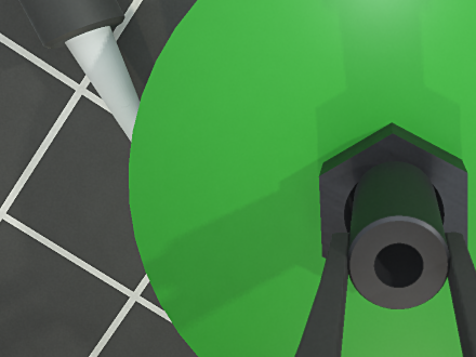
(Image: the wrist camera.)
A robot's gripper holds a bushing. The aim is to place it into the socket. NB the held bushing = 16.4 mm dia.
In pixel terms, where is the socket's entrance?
(394, 215)

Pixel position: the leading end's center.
(394, 199)

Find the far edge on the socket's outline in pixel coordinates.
(397, 261)

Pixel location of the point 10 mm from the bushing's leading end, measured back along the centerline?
(396, 229)

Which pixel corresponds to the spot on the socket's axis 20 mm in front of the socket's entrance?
(398, 281)

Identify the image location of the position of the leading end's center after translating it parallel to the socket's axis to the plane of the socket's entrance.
(394, 193)

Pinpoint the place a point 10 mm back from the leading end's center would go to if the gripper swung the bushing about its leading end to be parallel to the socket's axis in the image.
(396, 227)

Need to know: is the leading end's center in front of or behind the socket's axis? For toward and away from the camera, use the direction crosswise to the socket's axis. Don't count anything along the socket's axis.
In front

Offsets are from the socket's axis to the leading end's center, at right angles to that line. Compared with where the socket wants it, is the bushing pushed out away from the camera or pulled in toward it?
Pulled in

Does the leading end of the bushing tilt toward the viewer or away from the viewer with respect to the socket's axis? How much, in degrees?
2° toward

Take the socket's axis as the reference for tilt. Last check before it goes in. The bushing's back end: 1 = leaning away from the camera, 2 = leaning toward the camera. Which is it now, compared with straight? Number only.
1
